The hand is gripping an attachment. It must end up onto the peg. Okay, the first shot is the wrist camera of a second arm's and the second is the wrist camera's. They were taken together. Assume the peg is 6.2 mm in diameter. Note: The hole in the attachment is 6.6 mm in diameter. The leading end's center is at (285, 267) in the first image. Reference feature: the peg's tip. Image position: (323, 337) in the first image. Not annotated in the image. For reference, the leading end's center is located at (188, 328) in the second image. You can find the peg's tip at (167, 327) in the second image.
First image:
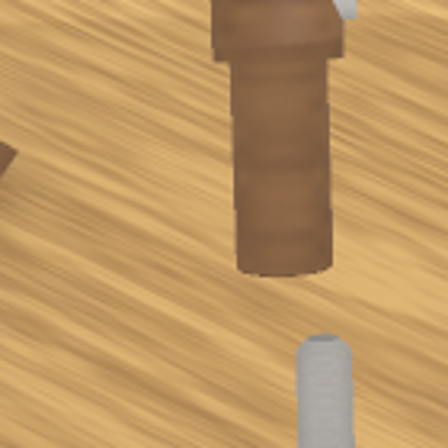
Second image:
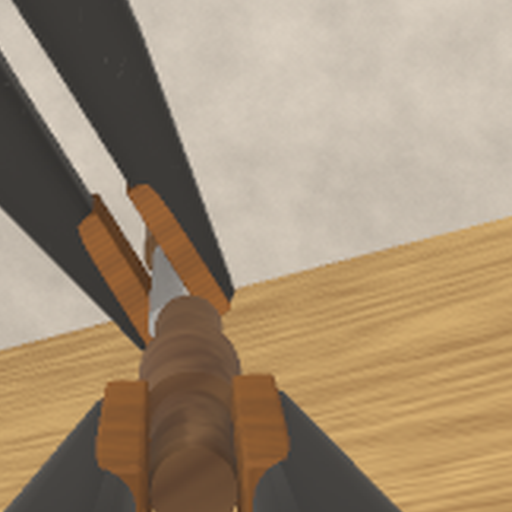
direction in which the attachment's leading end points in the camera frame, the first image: [0.03, 1.00, 0.06]

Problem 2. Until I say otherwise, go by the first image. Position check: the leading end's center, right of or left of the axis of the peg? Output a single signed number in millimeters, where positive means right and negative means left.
-3.9

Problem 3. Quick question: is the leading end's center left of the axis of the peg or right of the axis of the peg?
left
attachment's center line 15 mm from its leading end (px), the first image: (280, 129)
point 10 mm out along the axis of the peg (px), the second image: (166, 345)
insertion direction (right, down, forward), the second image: [-0.03, 0.02, 1.00]
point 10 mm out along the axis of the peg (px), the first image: (320, 247)
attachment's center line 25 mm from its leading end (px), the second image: (190, 379)
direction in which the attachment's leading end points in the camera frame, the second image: [-0.03, 0.02, 1.00]
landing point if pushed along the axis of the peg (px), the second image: (188, 315)
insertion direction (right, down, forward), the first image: [0.03, 1.00, 0.06]
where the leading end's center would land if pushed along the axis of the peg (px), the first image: (287, 339)
